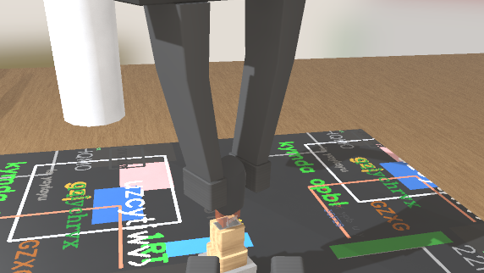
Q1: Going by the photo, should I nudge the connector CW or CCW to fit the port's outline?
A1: Nudge it 12.1° CW.
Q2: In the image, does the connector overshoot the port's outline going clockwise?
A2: No.
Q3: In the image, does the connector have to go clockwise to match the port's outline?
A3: Yes.
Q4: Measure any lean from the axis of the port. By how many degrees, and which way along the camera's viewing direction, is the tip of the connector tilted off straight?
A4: 25.5° away from the camera
